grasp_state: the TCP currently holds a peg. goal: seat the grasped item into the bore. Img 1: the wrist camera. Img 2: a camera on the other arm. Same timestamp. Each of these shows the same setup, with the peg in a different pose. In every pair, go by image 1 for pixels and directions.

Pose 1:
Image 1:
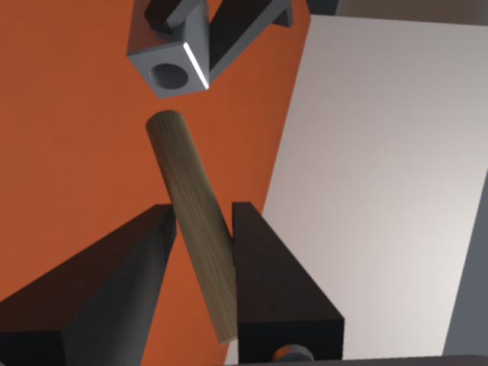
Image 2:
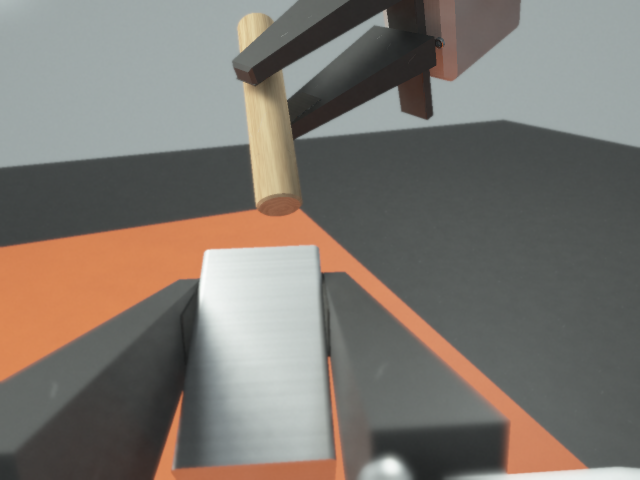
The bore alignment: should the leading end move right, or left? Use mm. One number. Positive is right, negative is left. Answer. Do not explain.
0.7

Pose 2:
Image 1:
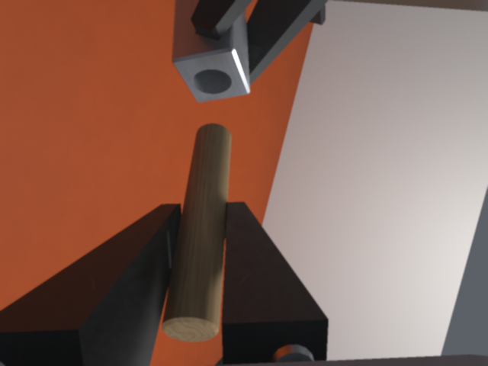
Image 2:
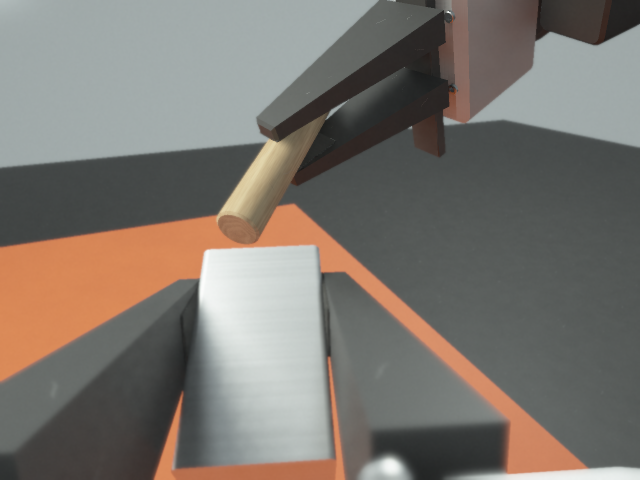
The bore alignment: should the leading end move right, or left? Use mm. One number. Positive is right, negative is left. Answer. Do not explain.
-0.7
